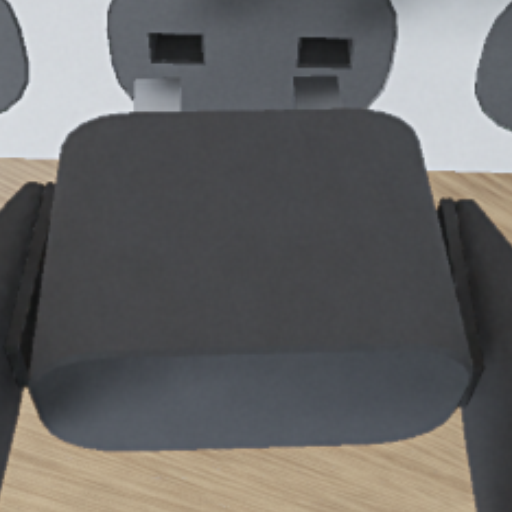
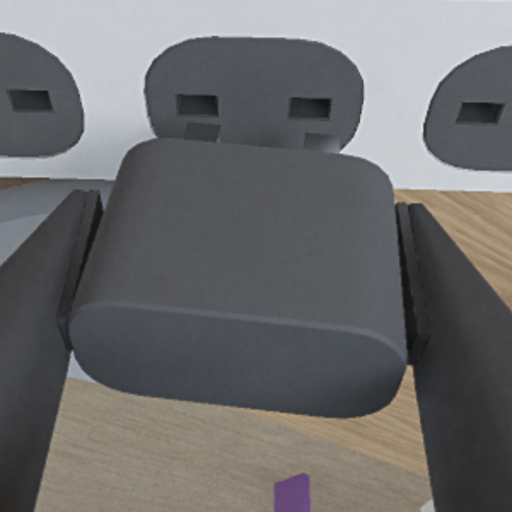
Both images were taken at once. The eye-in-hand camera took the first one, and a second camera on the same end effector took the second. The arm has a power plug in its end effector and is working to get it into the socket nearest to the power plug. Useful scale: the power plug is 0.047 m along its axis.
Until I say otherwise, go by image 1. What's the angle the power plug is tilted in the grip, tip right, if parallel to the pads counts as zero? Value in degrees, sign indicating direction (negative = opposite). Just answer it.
-4
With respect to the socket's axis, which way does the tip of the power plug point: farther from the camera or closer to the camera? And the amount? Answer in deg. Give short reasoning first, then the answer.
If it were straight, the power plug would be seen about 43° from end-on
It's seen about 46° from end-on
Its back end leans 46 - 43 = 3° farther from the camera, so its tip points closer to the camera
So: 3° closer
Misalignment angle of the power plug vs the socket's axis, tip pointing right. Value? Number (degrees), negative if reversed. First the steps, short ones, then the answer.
Tip at (236, 84)
30 mm back along its center line: (244, 266)
If it were straight, that would be at (226, 260)
The difference has a component of 19.2 px right
At about 8.49 px/mm, that's 19.2 / 8.49 = 2.3 mm
Its back end leans asin(2.3 / 30) = 4° that way, so its tip points left
So: -4
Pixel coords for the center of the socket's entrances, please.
(251, 51)
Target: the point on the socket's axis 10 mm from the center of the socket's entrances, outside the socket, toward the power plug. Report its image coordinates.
(249, 98)
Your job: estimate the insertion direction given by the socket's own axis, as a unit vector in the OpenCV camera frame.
[0.04, -0.71, 0.70]
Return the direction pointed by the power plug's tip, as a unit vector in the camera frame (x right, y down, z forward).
[-0.04, -0.74, 0.67]
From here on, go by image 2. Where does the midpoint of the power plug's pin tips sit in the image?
(262, 134)
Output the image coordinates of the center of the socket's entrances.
(253, 107)
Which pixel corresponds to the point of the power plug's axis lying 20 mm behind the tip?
(252, 215)
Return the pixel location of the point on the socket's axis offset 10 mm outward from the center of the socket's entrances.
(251, 144)
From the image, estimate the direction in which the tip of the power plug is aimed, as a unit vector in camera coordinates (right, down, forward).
[0.11, -0.67, 0.73]
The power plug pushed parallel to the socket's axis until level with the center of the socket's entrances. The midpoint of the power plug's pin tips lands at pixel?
(262, 108)
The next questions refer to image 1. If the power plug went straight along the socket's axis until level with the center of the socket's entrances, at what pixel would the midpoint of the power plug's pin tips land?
(238, 50)
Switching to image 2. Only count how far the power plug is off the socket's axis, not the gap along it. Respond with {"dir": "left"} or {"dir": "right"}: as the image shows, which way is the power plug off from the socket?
{"dir": "right"}
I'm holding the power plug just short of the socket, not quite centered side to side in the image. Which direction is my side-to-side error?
Rightward.
